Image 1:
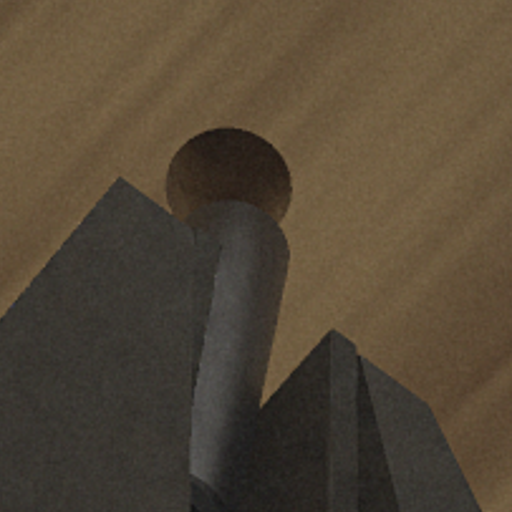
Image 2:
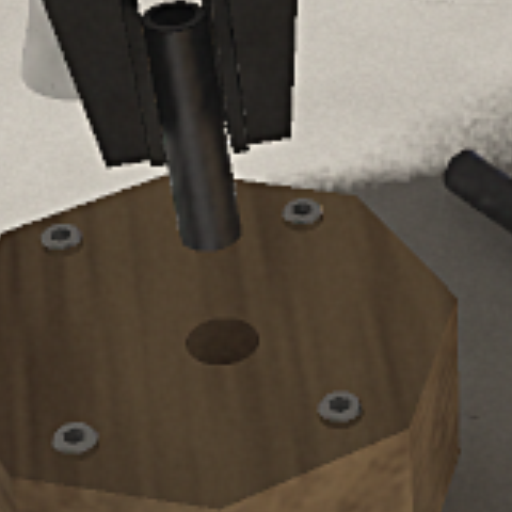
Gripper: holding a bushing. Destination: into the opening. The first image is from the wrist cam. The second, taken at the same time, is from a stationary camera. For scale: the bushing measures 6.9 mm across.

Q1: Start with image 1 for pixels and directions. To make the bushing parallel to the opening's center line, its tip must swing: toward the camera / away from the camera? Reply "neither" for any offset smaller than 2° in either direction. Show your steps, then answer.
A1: If it were straight, the bushing would be seen about 23° from end-on
It's seen about 28° from end-on
Its back end leans 28 - 23 = 5° away from the camera, so its tip points toward the camera
=> Away
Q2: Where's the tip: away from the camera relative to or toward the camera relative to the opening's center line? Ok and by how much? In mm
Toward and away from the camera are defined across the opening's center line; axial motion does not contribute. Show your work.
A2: Image 1: tip at [230, 254], opening at [228, 187]
Image 2: tip at [211, 234], opening at [222, 341]
Let g be the gap along the axis, d the offset away from image 1's camera, and s the offset to the right in image 1
s ≈ 1.2 mm
In image 1 it looks 3.7 mm out along the axis: 0.35 g + 0.94 d - 0.01 s = 3.7
In image 2 it looks 11.8 mm out along the axis: 0.77 g + 0.57 d - 0.3 s = 11.8
Solving: g = 17.8 mm, d = -2.7 mm
=> 2.7 mm toward
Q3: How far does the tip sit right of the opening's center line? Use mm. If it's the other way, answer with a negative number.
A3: 1.2
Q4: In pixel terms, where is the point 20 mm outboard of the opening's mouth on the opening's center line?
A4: [195, 306]
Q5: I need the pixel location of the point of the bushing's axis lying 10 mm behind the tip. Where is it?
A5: [206, 342]
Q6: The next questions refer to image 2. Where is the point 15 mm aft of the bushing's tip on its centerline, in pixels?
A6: [190, 113]
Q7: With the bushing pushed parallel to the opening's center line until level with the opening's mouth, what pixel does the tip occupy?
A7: [227, 357]
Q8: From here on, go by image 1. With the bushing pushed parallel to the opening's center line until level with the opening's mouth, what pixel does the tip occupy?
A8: [255, 154]
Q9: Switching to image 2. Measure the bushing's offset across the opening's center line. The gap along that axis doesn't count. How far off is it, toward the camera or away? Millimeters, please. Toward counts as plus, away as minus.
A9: +3.0 mm
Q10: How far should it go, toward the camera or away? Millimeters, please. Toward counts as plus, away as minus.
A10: -3.0 mm
